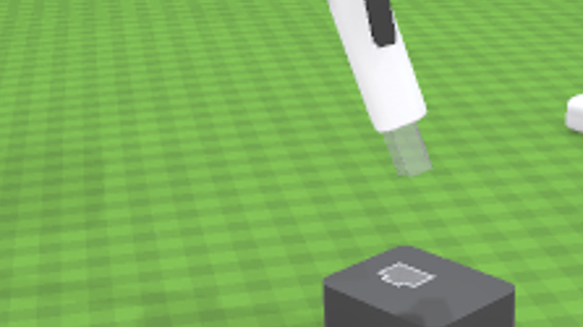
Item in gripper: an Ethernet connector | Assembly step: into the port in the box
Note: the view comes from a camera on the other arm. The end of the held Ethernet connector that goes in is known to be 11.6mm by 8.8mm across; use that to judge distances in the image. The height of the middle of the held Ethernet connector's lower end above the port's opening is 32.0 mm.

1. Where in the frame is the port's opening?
(406, 274)
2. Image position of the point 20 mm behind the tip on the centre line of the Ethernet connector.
(393, 99)
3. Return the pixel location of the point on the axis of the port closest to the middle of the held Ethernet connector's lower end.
(405, 165)
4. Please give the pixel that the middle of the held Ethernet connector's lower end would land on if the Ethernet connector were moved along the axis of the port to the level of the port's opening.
(417, 275)
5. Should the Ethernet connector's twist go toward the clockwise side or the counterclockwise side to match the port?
counterclockwise
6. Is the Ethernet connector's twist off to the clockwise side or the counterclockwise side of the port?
clockwise
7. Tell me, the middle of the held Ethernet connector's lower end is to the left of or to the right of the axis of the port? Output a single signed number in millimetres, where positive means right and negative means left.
3
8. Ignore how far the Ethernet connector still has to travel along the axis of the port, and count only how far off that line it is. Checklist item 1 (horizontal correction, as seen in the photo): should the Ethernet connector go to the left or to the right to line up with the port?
Left
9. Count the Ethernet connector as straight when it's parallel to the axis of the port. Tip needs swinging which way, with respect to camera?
Toward the camera.
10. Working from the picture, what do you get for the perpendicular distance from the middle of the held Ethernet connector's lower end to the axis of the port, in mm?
3 mm
